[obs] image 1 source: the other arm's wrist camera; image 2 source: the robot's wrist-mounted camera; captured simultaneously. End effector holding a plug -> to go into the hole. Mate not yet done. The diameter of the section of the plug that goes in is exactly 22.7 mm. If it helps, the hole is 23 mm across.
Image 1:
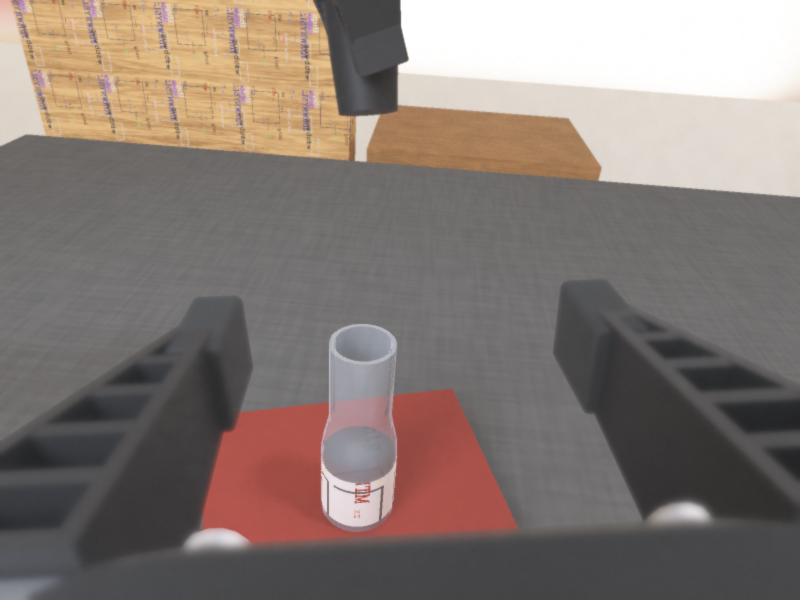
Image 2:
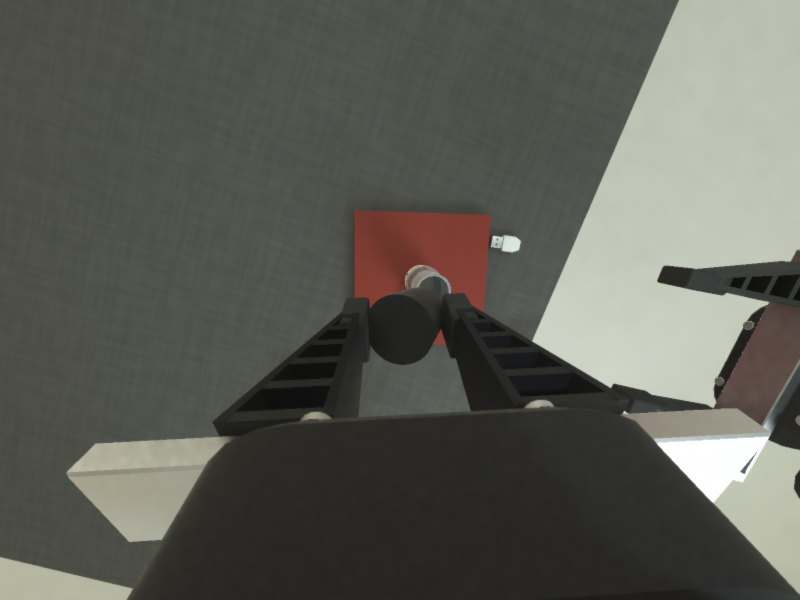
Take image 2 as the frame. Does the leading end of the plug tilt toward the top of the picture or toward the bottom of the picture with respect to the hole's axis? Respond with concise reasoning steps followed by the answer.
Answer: Leading end at (424, 308)
30 mm back along its center line: (402, 327)
If it were straight, that would be at (434, 325)
The difference has a component of 2.9 px toward the bottom of the picture
At about 2.87 px/mm, that's 2.9 / 2.87 = 1.0 mm
Its tail end leans asin(1.0 / 30) = 2° that way, so its leading end points toward the top of the picture
So: up

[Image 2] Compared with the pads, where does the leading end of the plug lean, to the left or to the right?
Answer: right

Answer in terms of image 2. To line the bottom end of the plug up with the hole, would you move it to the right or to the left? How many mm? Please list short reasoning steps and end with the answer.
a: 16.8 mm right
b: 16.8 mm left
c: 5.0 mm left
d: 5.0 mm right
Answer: Leading end at (424, 308), hole at (433, 291)
Gap along the axis ≈ 84.9 mm
Pushed straight in, it lands at (410, 287)
Its miss has a component of 22.5 px to the left
Scale that way ≈ 1.34 px/mm
Offset = 22.5 / 1.34 = 16.8 mm
So: a

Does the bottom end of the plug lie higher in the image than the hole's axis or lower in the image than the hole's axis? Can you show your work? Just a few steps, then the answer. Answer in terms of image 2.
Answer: Leading end at (424, 308), hole at (433, 291)
Gap along the axis ≈ 84.9 mm
Pushed straight in, it lands at (410, 287)
Its miss has a component of 3.9 px toward the top of the picture
Scale that way ≈ 1.34 px/mm
Offset = 3.9 / 1.34 = 2.9 mm
So: higher

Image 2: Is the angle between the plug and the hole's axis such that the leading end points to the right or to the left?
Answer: right

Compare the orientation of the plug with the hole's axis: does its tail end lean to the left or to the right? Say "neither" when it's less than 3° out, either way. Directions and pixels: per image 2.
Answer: left
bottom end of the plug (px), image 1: (368, 112)
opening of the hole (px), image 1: (363, 343)
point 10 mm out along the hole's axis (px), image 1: (363, 322)
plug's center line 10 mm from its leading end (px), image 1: (366, 81)
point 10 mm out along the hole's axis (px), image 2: (435, 293)
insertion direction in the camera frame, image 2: [-0.03, -0.15, 0.99]
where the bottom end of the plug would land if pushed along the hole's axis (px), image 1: (361, 318)
